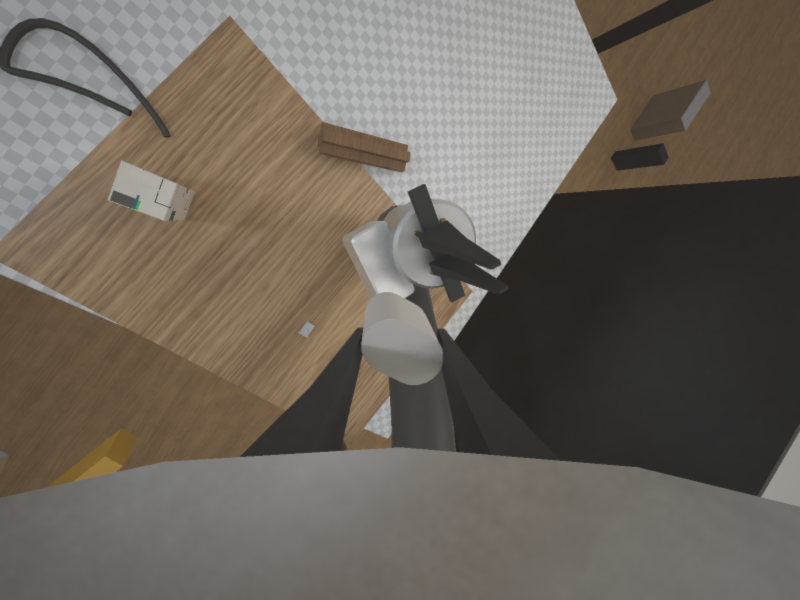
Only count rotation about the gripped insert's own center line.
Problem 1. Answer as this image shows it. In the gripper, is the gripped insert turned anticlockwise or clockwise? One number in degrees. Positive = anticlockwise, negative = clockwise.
-30
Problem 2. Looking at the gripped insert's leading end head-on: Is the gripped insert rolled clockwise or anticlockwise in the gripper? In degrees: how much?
anticlockwise, 30°
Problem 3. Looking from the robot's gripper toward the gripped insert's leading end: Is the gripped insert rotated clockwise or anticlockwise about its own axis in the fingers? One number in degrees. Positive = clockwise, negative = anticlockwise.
30
